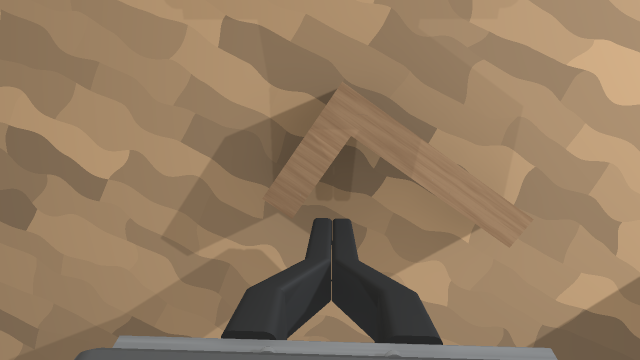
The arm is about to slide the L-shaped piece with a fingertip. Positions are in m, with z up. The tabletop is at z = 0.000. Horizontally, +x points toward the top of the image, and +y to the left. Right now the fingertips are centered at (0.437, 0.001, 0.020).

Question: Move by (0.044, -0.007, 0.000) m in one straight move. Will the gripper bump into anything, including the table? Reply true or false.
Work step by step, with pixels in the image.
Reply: Path of the gripper's tip: (332, 240) to (348, 142)
Height above the table: 0.020 m to 0.020 m
After 0.019 m, a finger hits the L-shaped piece at (320, 176).
Answer: true

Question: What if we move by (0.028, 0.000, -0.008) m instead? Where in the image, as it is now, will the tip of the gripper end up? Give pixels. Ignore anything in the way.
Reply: (332, 176)

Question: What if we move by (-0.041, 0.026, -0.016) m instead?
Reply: (282, 304)
